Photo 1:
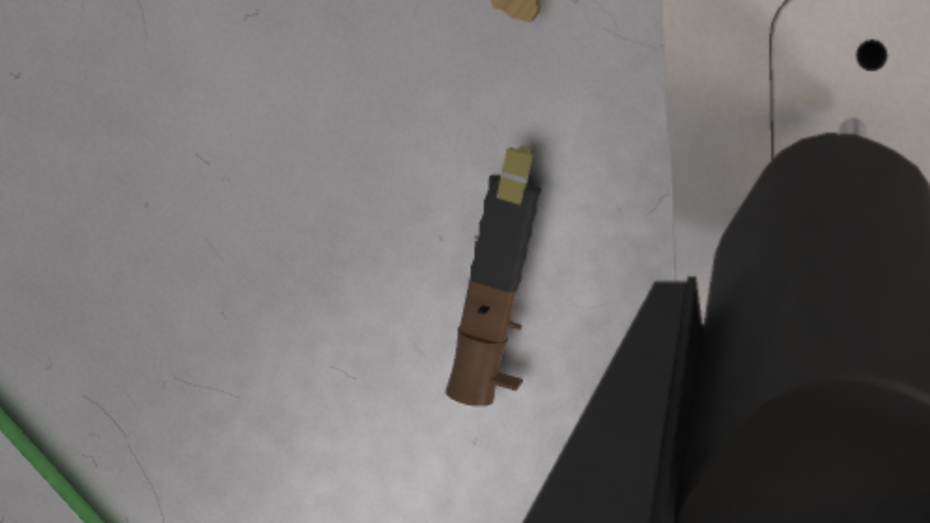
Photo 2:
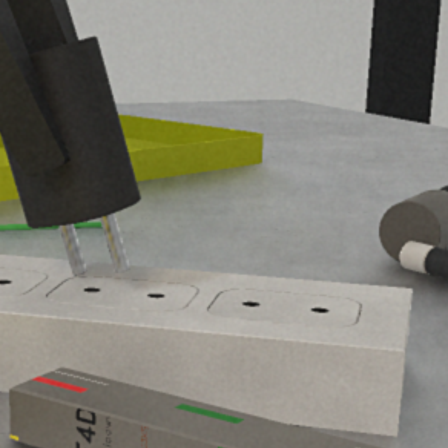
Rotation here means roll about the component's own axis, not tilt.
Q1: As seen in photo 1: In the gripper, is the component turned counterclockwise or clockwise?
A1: clockwise
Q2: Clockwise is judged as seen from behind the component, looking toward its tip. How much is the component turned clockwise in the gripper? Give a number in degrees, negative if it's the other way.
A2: 30.1
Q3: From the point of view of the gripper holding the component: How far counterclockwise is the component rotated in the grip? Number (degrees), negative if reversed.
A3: -30.1
